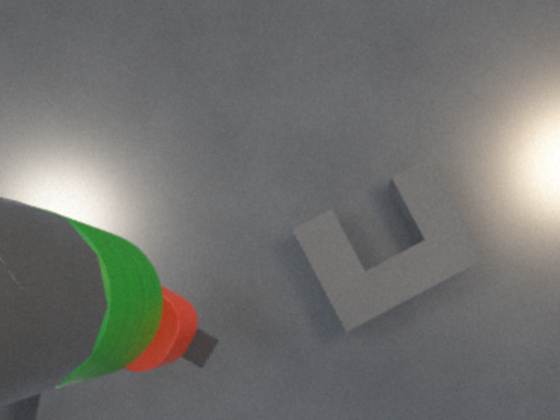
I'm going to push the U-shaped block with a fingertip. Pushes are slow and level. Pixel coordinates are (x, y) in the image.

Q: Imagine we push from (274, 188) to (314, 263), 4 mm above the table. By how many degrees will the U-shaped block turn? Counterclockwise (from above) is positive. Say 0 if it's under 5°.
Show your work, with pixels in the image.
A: In the image, it goes mostly down.
The center of mass is at (390, 252).
The push's line passes left of the center of mass.
Pushing down, left of the center of mass, turns it counterclockwise.
Answer: 19
